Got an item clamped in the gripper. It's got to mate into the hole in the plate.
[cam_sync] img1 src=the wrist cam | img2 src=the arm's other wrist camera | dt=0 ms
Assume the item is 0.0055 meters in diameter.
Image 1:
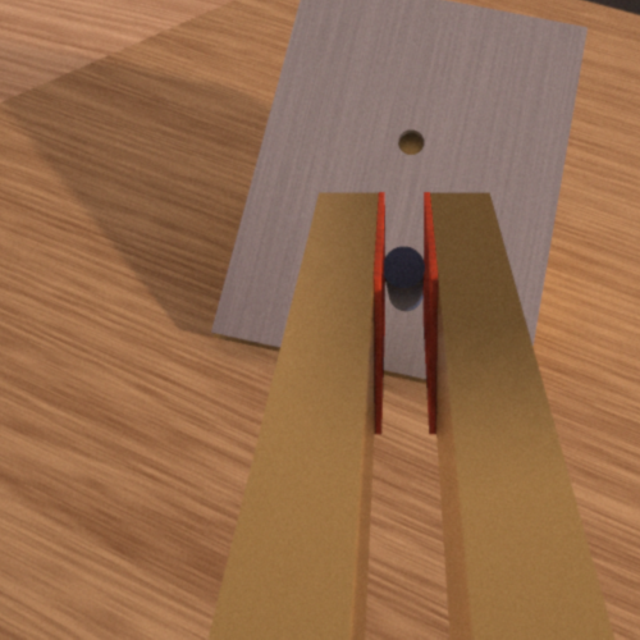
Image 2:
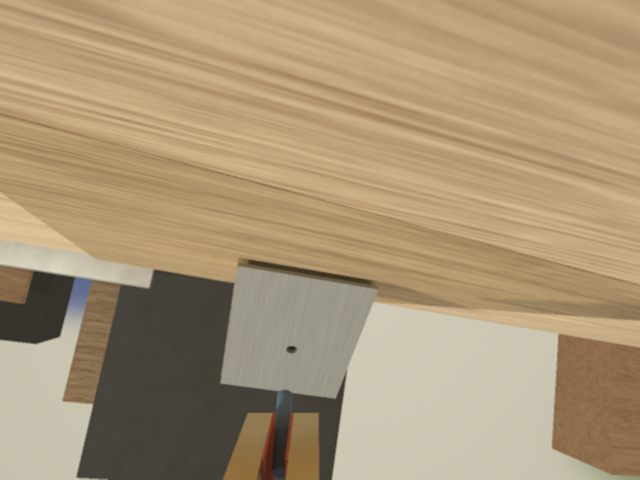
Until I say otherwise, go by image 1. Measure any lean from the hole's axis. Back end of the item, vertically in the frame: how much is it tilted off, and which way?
2°, down
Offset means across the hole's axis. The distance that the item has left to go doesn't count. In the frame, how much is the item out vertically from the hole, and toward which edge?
44.5 mm, toward the bottom edge
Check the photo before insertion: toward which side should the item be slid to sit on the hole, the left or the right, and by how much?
The right, 1.5 mm
